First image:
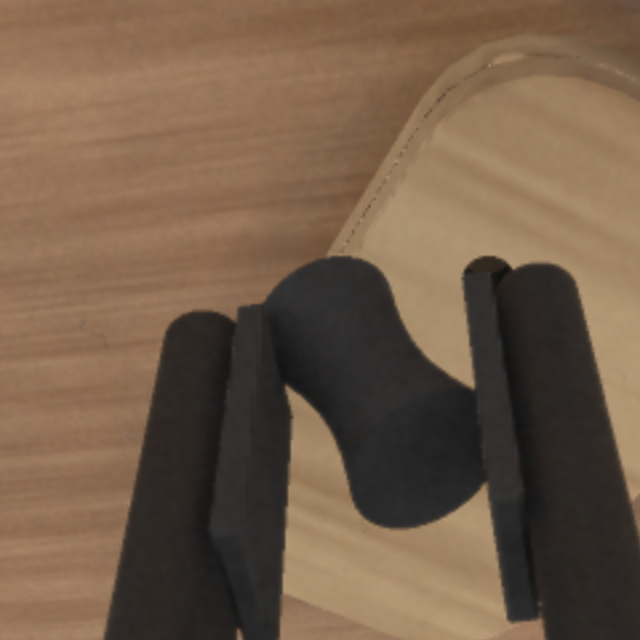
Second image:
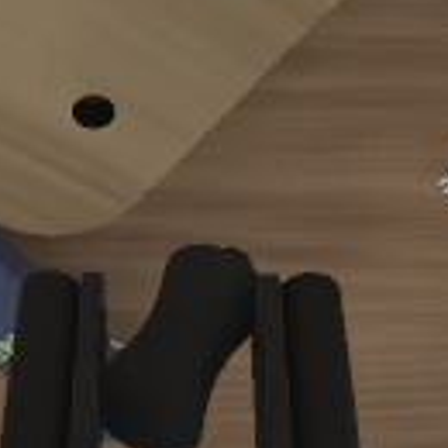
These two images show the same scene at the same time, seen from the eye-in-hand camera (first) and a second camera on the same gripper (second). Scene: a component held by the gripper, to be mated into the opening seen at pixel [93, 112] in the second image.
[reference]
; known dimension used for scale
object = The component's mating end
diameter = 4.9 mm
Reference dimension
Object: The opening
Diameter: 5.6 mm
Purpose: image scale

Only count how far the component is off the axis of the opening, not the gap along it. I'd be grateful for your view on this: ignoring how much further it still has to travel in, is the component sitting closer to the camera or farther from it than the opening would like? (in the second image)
farther
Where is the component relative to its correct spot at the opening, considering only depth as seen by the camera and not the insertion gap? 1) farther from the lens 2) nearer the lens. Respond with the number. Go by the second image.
1
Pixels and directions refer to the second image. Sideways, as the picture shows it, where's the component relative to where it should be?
Too far right
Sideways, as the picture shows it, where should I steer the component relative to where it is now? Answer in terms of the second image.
Further left
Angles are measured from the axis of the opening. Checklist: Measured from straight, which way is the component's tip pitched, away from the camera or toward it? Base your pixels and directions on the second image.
The tip is pitched 6° away from the camera.
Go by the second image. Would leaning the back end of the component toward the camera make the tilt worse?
Yes
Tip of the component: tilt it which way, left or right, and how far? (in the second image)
26° to the left
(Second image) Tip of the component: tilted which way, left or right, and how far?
26° to the right
